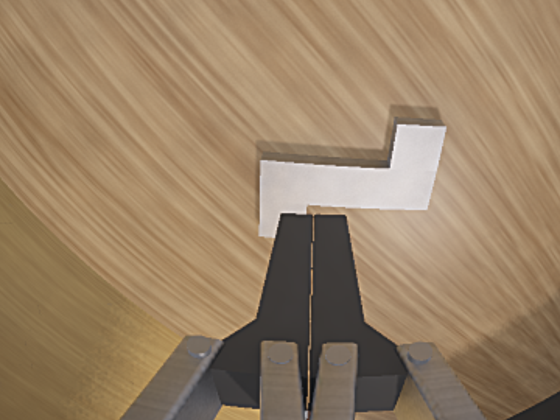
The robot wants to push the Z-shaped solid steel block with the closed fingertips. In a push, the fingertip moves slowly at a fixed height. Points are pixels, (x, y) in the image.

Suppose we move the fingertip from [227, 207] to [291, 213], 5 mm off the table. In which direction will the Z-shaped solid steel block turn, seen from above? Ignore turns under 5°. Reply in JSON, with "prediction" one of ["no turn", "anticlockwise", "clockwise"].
{"prediction": "anticlockwise"}
